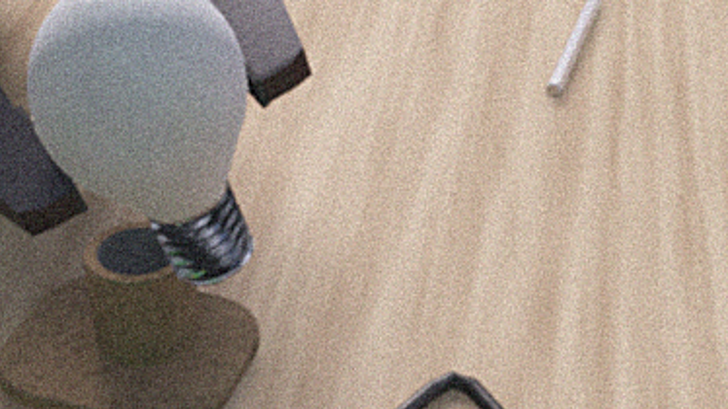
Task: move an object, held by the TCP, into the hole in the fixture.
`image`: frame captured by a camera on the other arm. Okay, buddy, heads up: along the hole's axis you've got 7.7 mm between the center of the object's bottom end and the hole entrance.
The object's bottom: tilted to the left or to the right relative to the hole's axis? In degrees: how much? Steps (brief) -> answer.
Bottom at [215, 258]
30 mm back along its center line: [143, 102]
If it were straight, that would be at [201, 80]
The difference has a component of 59.7 px to the left
At about 7.02 px/mm, that's 59.7 / 7.02 = 8.5 mm
Its back end leans asin(8.5 / 30) = 16° that way, so its bottom points to the right
Final answer: Right, 16°

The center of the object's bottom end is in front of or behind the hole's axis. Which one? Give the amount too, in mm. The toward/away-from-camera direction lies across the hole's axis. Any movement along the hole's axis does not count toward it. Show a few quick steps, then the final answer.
Bottom at [215, 258], hole at [138, 250]
Gap along the axis ≈ 7.7 mm
Pushed straight in, it lands at [218, 297]
Its miss has a component of 54.4 px toward the viewer
Scale that way ≈ 3.43 px/mm
Offset = 54.4 / 3.43 = 15.9 mm
Final answer: In front, 15.9 mm

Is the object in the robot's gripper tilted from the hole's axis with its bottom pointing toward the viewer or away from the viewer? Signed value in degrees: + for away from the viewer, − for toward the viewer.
5
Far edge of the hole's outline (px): [136, 227]
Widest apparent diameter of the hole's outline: 84 px
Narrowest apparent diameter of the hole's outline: 47 px
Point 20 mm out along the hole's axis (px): [124, 145]
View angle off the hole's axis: 57°
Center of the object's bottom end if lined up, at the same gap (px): [132, 211]
